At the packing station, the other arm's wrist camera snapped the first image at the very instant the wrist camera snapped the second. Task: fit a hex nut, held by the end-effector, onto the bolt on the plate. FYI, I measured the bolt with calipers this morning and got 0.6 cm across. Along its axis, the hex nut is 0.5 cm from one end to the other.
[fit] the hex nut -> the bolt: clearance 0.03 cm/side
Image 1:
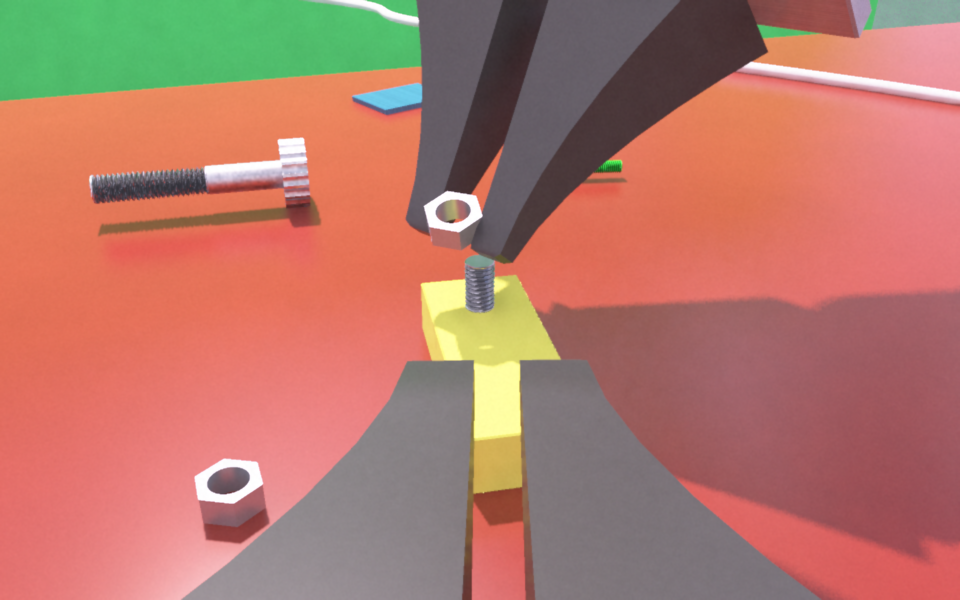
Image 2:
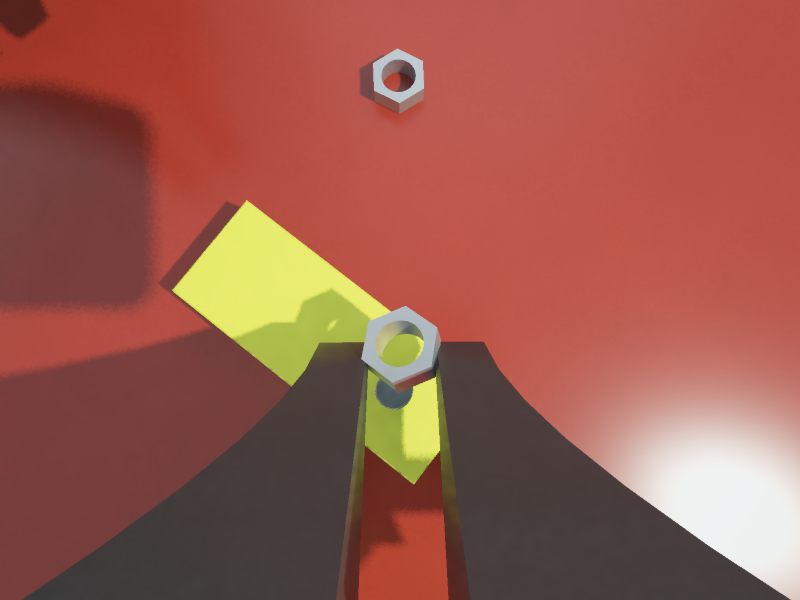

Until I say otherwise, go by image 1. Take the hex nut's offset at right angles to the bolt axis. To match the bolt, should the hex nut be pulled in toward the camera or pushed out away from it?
Pushed out

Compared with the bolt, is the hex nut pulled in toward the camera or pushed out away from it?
Pulled in

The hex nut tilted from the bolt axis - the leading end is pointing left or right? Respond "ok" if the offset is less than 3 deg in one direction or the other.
right

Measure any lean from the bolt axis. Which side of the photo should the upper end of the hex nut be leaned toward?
The right.

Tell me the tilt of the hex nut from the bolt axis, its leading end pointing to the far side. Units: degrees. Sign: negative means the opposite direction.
20

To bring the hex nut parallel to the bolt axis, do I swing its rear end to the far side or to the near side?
far side
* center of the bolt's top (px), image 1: [479, 260]
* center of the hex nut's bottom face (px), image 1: [455, 231]
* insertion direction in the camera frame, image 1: [-0.01, 0.88, 0.48]
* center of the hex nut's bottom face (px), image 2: [405, 355]
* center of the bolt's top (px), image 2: [394, 390]
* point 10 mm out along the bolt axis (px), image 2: [393, 392]
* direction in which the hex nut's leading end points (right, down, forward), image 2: [0.18, 0.42, 0.89]
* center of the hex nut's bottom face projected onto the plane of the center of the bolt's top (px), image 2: [404, 357]
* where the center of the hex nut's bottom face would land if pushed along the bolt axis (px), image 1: [456, 267]

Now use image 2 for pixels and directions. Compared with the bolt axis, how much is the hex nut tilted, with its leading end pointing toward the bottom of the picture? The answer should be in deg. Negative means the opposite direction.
18

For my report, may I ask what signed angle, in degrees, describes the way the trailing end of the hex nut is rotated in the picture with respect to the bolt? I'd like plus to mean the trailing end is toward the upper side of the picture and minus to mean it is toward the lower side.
+18°
